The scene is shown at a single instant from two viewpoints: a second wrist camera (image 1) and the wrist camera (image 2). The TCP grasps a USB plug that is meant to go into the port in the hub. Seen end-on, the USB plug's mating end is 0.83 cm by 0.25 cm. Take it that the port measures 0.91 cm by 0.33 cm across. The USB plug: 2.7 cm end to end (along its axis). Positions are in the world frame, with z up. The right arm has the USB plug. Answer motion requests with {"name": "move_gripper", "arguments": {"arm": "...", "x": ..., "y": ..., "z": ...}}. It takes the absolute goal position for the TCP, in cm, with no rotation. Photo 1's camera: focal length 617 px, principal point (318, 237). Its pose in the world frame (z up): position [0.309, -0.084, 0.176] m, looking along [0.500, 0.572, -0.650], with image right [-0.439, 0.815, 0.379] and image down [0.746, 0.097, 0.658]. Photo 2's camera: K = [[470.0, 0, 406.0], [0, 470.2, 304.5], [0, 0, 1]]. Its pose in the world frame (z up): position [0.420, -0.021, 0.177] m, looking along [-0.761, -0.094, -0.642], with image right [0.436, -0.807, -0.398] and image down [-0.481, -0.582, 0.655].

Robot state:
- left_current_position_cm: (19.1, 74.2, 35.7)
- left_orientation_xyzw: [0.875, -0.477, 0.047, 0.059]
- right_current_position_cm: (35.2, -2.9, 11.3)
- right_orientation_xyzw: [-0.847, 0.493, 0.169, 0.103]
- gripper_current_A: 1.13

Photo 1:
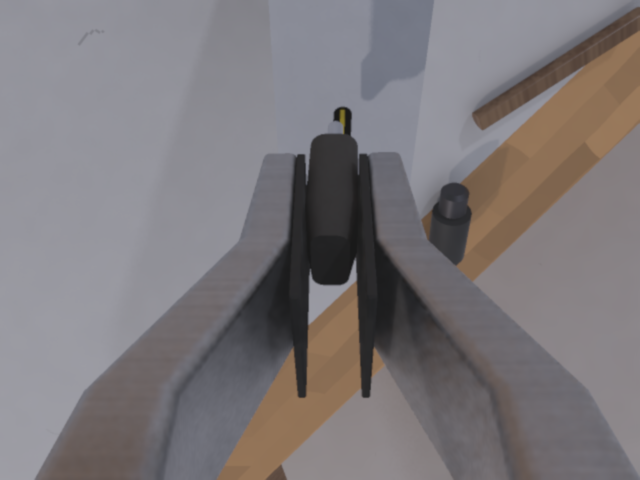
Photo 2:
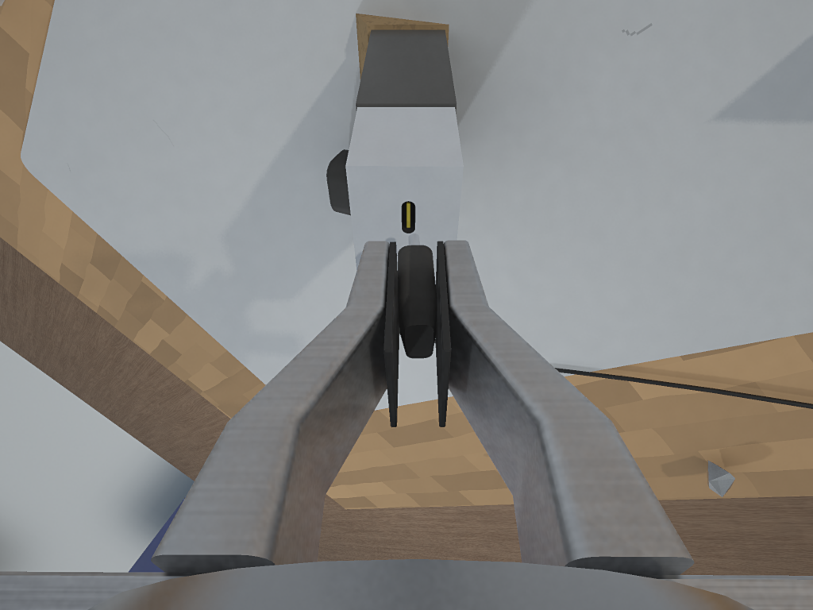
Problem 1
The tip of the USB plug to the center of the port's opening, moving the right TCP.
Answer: {"name": "move_gripper", "arguments": {"arm": "right", "x": 35.2, "y": -2.4, "z": 10.7}}
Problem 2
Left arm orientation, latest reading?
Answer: [0.875, -0.477, 0.047, 0.059]
